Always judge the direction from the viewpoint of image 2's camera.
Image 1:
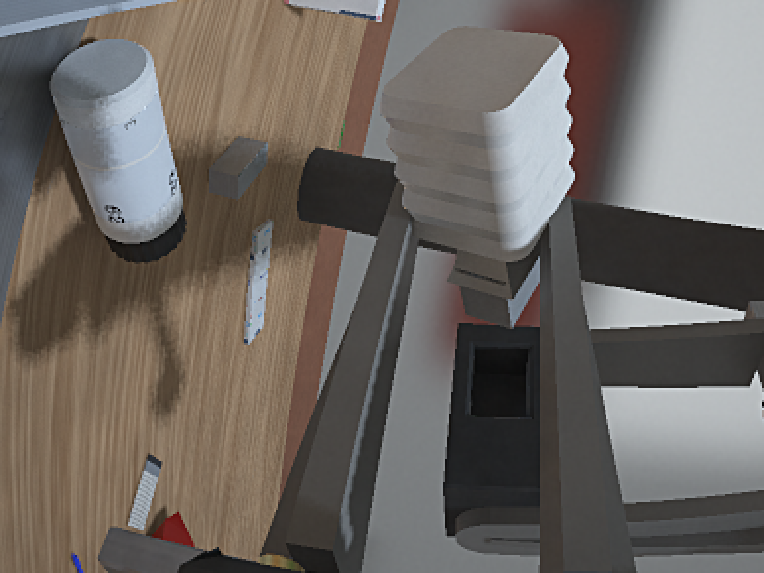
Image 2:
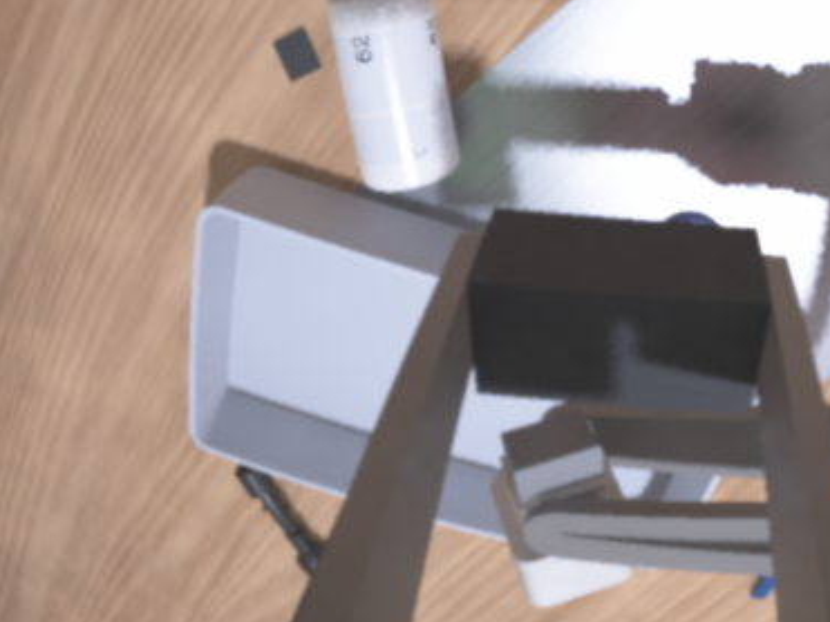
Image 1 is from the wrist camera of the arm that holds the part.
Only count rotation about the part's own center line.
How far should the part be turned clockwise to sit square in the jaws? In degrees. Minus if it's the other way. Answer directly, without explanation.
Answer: 23
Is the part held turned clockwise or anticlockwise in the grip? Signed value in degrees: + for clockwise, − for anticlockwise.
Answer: -23
